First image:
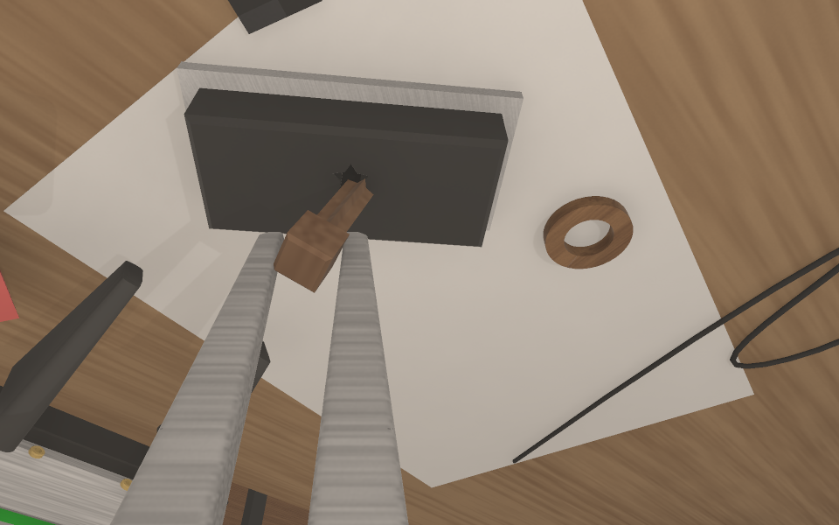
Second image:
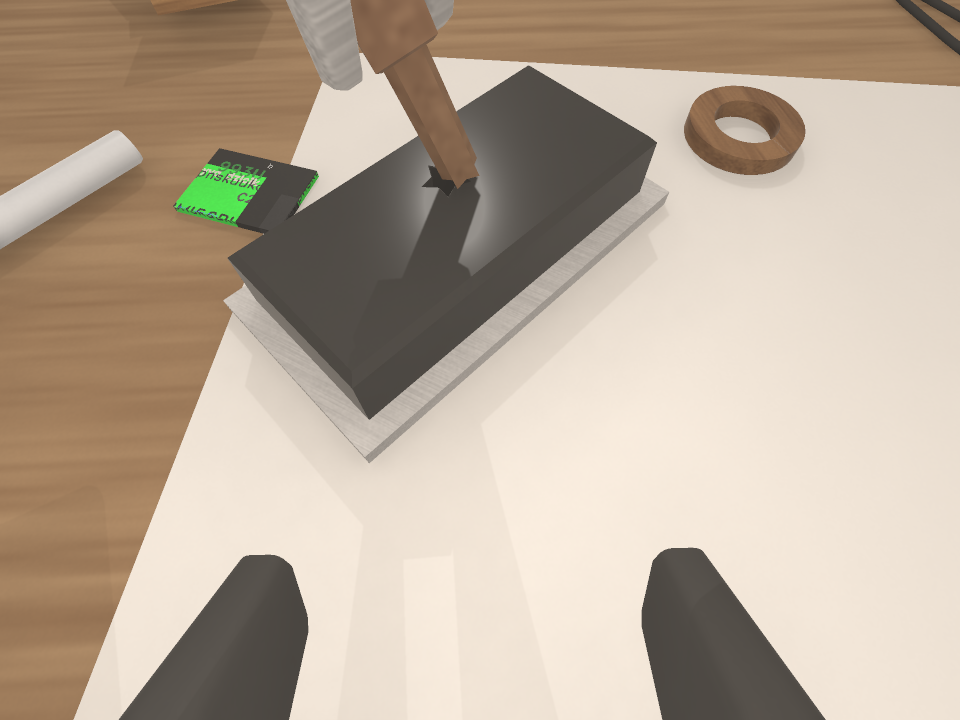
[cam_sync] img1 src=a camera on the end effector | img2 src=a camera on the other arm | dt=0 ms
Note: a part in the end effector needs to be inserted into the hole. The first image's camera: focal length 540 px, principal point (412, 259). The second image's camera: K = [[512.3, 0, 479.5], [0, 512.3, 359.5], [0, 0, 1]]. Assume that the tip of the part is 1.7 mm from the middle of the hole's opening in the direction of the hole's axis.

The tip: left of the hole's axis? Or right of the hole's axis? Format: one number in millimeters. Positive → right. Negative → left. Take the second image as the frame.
+3.8

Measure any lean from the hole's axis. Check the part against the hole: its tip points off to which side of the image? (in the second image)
Right

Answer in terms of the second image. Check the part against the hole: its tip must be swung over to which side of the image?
Left

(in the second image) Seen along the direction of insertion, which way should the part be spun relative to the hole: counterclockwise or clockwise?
It should be spun counterclockwise.

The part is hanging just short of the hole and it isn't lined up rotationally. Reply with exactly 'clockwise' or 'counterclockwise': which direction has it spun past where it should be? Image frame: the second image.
clockwise

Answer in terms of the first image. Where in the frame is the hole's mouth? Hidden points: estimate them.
(350, 179)

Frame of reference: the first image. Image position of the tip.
(358, 190)

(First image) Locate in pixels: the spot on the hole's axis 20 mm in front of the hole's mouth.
(345, 221)

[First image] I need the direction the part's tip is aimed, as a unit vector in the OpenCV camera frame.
[0.23, -0.50, 0.83]

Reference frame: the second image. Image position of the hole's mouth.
(445, 178)

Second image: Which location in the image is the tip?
(462, 172)

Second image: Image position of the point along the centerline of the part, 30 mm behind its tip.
(400, 48)

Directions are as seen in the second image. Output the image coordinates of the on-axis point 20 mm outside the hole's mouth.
(438, 97)

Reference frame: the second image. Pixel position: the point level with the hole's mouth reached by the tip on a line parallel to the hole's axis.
(462, 178)

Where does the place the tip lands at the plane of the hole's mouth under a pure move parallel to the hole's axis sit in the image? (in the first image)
(359, 187)
